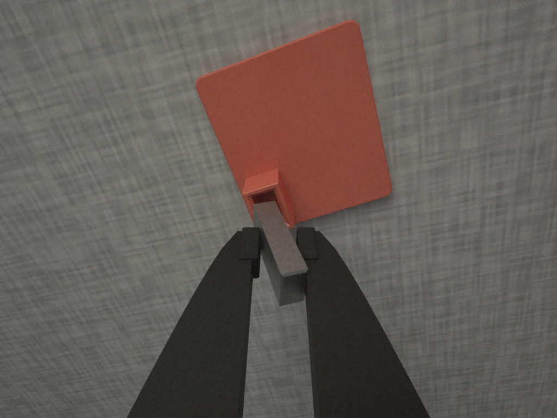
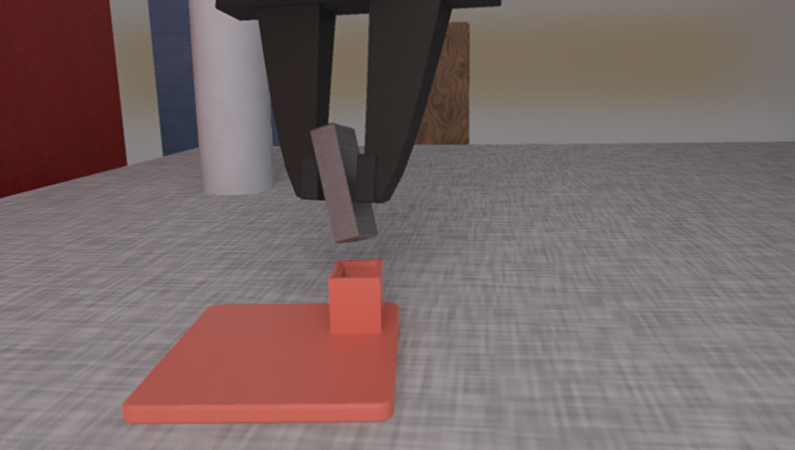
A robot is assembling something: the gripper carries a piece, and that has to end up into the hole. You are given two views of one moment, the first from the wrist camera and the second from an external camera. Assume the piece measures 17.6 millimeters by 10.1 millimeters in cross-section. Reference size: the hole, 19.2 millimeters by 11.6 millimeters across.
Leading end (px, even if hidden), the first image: (263, 216)
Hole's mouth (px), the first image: (269, 211)
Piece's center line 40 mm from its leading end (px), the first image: (290, 282)
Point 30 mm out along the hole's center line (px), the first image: (267, 243)
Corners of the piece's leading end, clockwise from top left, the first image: (254, 204), (272, 201), (272, 228), (254, 231)
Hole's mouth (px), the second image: (356, 268)
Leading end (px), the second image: (357, 240)
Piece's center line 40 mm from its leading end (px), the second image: (334, 137)
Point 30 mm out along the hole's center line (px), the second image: (354, 191)
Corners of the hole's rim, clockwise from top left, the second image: (344, 262), (373, 261), (370, 275), (339, 276)
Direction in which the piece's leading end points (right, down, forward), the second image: [0.22, 0.97, -0.07]
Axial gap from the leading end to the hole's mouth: 12.3 mm
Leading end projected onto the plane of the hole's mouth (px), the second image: (358, 271)
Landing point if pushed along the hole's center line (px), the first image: (264, 205)
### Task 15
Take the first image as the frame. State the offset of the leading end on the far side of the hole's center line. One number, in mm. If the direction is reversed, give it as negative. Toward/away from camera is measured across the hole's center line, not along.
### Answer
-3.2
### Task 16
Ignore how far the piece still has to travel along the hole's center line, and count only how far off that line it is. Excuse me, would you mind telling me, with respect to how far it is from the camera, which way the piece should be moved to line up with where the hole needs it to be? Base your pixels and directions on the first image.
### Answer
Farther from the camera
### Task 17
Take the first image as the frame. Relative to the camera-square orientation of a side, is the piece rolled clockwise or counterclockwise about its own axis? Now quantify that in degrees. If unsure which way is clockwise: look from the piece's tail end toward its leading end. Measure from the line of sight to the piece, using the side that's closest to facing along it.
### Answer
Clockwise, 17.5°
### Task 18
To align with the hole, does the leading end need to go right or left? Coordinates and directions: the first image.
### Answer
Right
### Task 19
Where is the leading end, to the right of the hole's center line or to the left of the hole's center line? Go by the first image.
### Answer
Left
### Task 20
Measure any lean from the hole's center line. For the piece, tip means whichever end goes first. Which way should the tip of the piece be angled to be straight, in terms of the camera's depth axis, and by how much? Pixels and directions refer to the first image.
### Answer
Away from the camera, 10.3°
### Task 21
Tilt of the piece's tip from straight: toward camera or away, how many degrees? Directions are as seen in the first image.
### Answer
Toward, 10.3°
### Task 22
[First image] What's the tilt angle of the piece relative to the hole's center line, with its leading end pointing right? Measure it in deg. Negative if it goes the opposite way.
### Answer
-17.6
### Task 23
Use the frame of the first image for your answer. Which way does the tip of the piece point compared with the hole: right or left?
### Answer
Left
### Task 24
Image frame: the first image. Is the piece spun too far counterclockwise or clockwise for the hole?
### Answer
Clockwise
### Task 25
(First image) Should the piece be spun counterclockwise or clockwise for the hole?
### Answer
Counterclockwise
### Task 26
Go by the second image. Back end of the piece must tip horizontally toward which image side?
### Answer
Right
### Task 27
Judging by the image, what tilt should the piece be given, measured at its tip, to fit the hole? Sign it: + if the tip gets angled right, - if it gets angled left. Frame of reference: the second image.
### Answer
-10.5°
